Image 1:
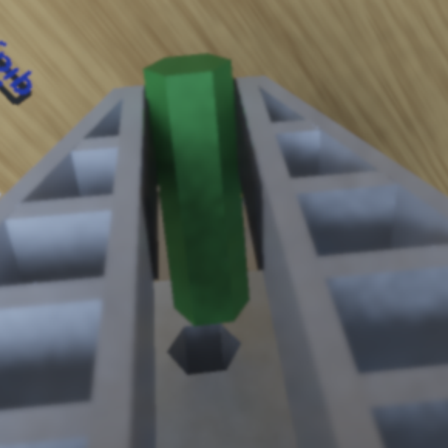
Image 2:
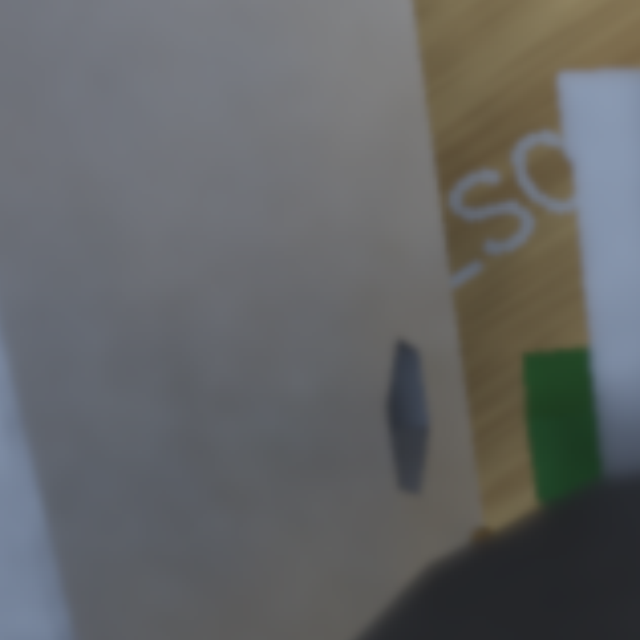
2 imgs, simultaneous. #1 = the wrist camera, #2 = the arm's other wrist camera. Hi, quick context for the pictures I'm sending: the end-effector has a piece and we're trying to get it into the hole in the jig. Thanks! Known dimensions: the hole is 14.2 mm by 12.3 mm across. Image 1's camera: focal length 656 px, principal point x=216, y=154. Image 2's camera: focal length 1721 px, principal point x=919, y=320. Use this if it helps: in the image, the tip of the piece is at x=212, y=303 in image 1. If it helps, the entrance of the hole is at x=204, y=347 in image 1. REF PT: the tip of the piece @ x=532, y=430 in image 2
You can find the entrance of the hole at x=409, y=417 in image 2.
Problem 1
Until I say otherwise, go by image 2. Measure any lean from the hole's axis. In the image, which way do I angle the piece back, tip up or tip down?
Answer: Tip up
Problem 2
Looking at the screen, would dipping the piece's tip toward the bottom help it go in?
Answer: No
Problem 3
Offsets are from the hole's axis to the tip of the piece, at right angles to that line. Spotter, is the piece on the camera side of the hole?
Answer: No
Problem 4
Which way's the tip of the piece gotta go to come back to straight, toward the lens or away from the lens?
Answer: Away
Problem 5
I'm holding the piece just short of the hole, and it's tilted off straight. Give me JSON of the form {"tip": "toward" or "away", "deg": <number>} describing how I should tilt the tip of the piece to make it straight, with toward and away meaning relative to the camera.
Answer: {"tip": "away", "deg": 6}
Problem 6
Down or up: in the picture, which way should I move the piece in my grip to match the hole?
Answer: up
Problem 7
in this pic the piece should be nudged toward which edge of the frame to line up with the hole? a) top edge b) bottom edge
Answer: a
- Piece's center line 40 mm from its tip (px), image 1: x=190, y=92
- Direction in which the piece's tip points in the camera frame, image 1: [0.08, 0.92, 0.38]
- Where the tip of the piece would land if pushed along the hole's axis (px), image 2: x=415, y=436
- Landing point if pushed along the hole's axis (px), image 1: x=215, y=342
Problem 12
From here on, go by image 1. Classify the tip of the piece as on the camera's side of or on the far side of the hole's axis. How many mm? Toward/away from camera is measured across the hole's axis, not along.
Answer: Far side, 1 mm
